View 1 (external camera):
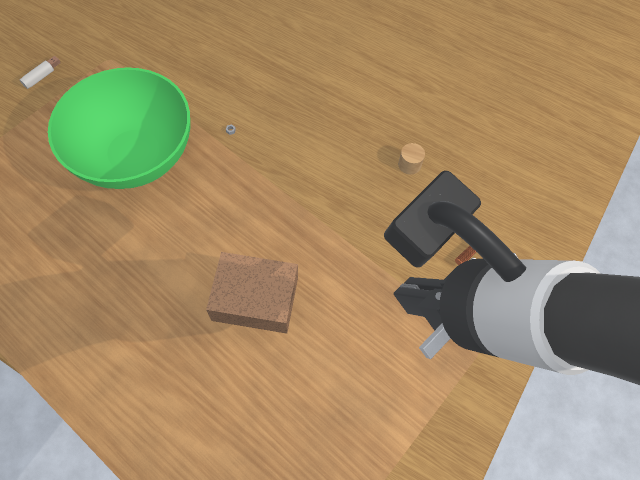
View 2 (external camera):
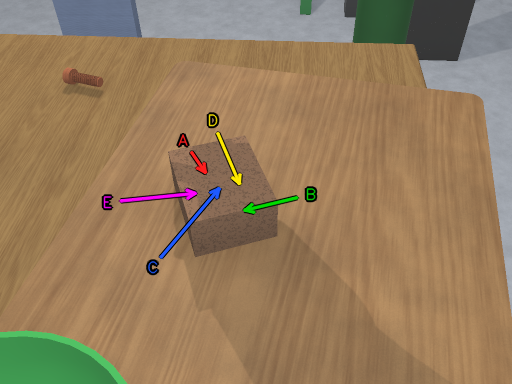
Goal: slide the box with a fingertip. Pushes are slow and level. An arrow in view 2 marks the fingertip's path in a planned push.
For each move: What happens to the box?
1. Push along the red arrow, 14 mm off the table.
It slides along with almost no turn.
